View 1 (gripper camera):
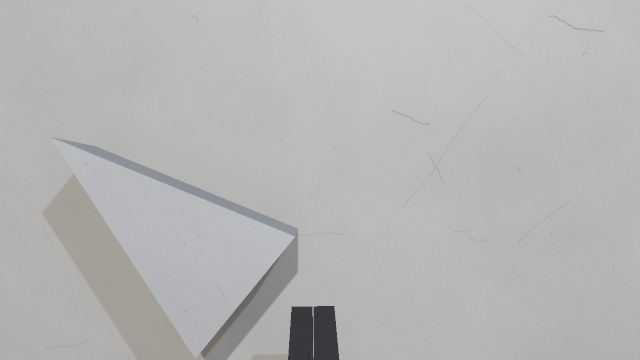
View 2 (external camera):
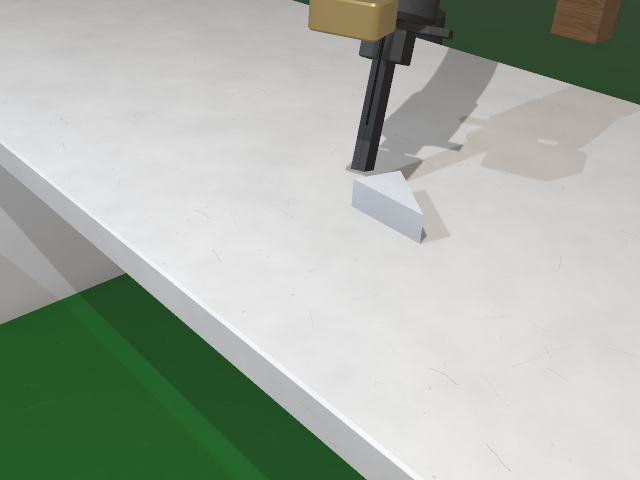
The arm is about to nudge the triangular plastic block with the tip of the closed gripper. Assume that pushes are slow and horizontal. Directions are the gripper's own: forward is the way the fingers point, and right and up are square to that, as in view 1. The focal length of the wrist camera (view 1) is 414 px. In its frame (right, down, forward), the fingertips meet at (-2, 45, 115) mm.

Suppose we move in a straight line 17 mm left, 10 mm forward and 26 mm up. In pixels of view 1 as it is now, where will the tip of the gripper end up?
(250, 242)

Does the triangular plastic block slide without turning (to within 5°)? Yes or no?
No

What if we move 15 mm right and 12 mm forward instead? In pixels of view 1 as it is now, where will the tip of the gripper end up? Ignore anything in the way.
(362, 314)

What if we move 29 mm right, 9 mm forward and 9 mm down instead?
(407, 343)
